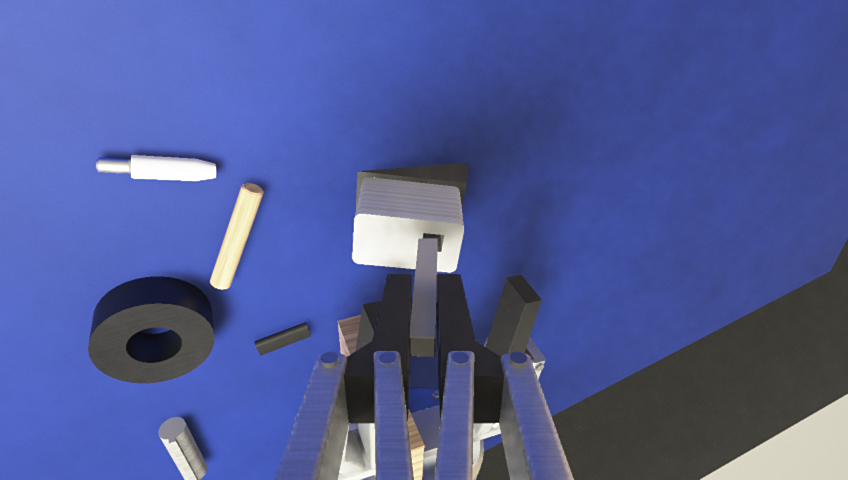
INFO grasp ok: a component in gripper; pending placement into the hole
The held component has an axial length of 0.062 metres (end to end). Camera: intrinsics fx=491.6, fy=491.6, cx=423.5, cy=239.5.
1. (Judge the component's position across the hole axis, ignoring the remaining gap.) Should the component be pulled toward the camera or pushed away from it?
pushed
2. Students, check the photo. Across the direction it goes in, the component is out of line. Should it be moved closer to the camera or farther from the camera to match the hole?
Farther
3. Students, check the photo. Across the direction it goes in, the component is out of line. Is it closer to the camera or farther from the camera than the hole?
Closer
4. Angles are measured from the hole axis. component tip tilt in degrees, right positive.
2
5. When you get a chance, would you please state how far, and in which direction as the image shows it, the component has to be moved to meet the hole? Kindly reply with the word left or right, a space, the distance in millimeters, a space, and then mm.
right 1.9 mm
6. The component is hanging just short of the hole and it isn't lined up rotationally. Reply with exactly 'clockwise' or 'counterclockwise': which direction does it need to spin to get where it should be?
clockwise
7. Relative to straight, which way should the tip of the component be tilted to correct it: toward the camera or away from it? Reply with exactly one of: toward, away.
toward
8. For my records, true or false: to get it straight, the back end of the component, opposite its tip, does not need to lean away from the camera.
False
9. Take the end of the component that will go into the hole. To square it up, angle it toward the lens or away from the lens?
Toward the lens
